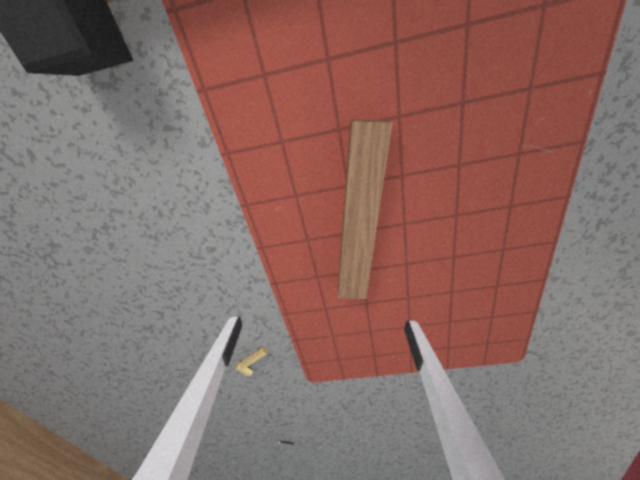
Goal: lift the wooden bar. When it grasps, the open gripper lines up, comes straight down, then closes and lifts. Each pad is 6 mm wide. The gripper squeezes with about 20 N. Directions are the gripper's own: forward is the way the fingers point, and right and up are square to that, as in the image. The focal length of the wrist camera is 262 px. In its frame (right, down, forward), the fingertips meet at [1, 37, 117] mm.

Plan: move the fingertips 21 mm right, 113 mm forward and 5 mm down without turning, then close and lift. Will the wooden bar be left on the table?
No.

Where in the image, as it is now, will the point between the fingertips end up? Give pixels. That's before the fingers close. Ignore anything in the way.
[350, 221]
